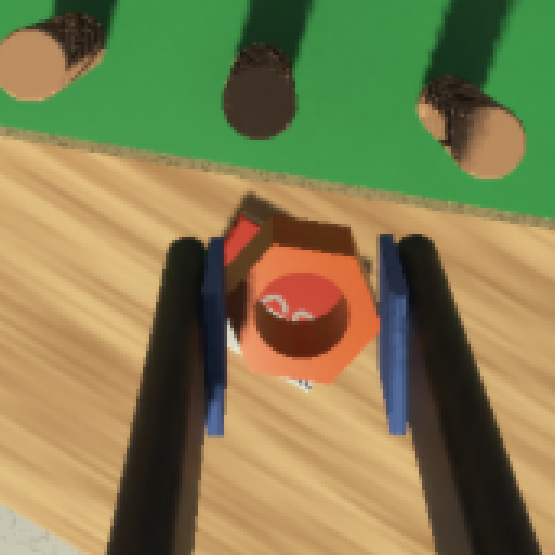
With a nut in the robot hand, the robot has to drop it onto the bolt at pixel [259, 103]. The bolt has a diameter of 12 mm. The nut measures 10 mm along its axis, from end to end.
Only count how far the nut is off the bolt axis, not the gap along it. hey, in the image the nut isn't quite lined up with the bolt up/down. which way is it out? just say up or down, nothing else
down
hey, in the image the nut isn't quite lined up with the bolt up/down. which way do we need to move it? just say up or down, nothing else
up
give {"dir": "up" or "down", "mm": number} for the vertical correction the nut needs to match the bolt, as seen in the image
{"dir": "up", "mm": 23.8}
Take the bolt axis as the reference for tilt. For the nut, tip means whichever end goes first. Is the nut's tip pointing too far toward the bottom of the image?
No
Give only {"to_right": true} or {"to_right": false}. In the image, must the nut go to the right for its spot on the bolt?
{"to_right": false}
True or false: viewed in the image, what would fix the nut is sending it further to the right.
False
